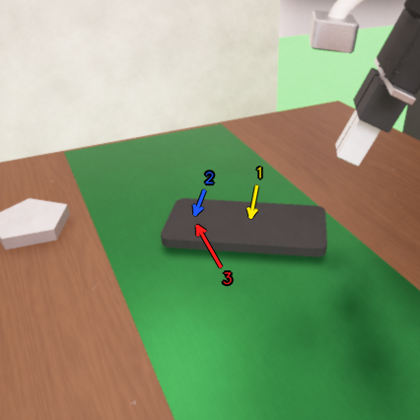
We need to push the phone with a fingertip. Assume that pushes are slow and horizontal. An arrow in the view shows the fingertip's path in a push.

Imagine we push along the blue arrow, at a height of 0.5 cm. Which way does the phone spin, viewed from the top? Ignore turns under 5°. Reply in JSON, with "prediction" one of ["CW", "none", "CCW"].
{"prediction": "CCW"}
